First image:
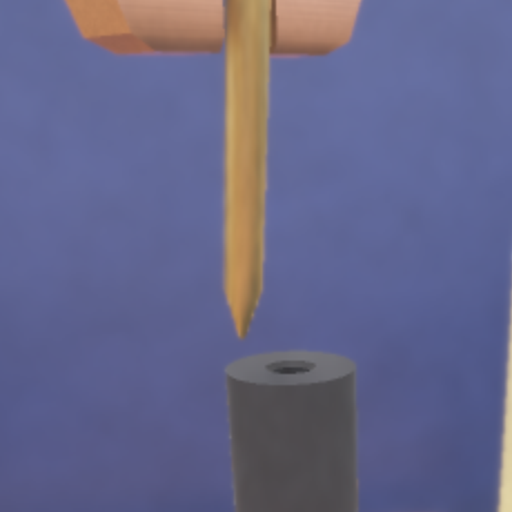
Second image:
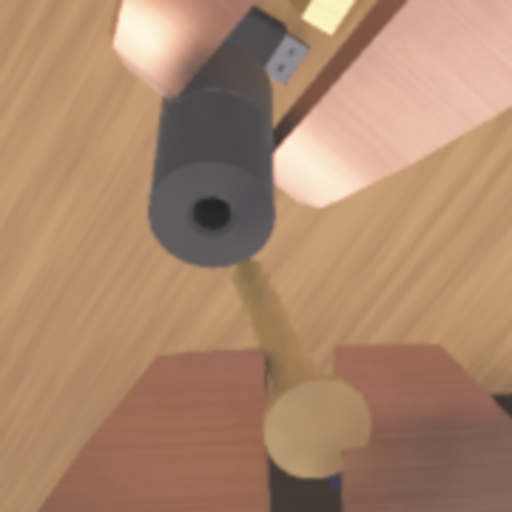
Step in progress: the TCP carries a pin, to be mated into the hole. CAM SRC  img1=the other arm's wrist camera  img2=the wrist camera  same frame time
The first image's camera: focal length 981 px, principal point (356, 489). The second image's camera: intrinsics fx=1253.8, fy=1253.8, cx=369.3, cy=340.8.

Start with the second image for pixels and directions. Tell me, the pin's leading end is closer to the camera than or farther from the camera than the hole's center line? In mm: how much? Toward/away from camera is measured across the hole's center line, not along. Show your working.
The second image: tip at (242, 260), hole at (212, 216)
The first image: tip at (242, 338), hole at (290, 366)
Let g be the gap along the axis, d the offset away from the second image's camera, and s the offset to the right in the second image
s ≈ 2.9 mm
In the second image it looks 3.8 mm out along the axis: 0.54 g + 0.84 d - 0.02 s = 3.8
In the first image it looks 2.6 mm out along the axis: 0.97 g + 0.2 d - 0.16 s = 2.6
Solving: g = 2.5 mm, d = 3.0 mm
Answer: Farther, 3.0 mm
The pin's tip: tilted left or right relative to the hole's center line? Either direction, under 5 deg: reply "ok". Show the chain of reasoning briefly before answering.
Tip at (242, 260)
30 mm back along its center line: (302, 394)
If it were straight, that would be at (239, 500)
The difference has a component of 57.6 px right
At about 14.28 px/mm, that's 57.6 / 14.28 = 4.0 mm
Its rear end leans asin(4.0 / 30) = 8° that way, so its tip points left
Answer: Left
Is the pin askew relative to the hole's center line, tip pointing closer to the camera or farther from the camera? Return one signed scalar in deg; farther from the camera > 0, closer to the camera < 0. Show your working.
Tip at (242, 260)
30 mm back along its center line: (302, 394)
If it were straight, that would be at (239, 500)
The difference has a component of 91.3 px closer to the camera
At about 10.41 px/mm, that's 91.3 / 10.41 = 8.8 mm
Its rear end leans asin(8.8 / 30) = 17° that way, so its tip points farther from the camera
Answer: 17
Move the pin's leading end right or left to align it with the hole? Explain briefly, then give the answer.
Tip at (242, 260), hole at (212, 216)
Gap along the axis ≈ 2.6 mm
Pushed straight in, it lands at (243, 244)
Its miss has a component of 32.0 px right
Scale that way ≈ 11.06 px/mm
Offset = 32.0 / 11.06 = 2.9 mm
Answer: Left
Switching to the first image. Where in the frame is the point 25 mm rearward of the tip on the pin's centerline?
(247, 31)
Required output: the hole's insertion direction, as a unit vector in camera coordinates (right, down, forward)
[0.02, 0.93, 0.38]
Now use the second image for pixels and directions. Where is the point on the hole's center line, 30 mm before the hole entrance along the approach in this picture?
(200, 445)
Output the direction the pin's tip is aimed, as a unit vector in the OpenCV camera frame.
[-0.23, -0.37, 0.90]
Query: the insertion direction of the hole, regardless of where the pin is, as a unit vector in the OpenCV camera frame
[-0.07, -0.62, 0.78]
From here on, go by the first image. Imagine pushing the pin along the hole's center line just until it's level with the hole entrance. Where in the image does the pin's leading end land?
(244, 367)
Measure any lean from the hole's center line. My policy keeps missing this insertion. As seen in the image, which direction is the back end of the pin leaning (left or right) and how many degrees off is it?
Right, 4 degrees
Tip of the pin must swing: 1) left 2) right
2
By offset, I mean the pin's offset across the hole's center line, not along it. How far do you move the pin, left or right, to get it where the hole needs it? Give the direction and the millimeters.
4.1 mm right
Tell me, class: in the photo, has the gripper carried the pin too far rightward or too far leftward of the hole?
It has carried it too far leftward.
